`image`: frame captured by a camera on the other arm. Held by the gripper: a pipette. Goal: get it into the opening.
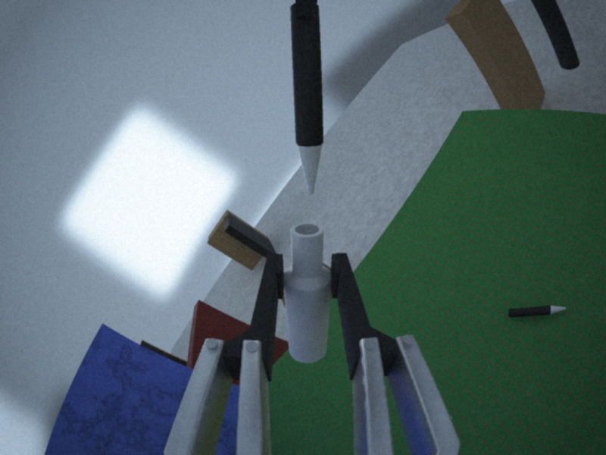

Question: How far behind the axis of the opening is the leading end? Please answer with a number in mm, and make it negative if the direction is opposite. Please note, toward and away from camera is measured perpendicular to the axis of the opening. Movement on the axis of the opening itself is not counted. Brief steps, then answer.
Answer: Leading end at [311, 193], opening at [307, 229]
Gap along the axis ≈ 18.8 mm
Pushed straight in, it lands at [311, 230]
Its miss has a component of 1.0 px toward the viewer
Scale that way ≈ 0.88 px/mm
Offset = 1.0 / 0.88 = 1.1 mm
So: -1.1
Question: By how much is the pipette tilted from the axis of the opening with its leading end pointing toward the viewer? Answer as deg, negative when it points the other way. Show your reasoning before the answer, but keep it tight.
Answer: If it were straight, the pipette would be seen about 72° from end-on
It's seen about 71° from end-on
Its back end leans 72 - 71 = 1° toward the viewer, so its leading end points away from the viewer
So: -1
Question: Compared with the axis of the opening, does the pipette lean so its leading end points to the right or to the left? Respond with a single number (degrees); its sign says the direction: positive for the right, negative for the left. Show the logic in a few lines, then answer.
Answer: Leading end at [311, 193]
50 mm back along its center line: [307, 84]
If it were straight, that would be at [310, 84]
The difference has a component of 2.5 px to the left
At about 2.36 px/mm, that's 2.5 / 2.36 = 1.1 mm
Its back end leans asin(1.1 / 50) = 1° that way, so its leading end points to the right
So: 1
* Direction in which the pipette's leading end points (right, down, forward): [0.04, 0.89, 0.45]
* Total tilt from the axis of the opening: 2°
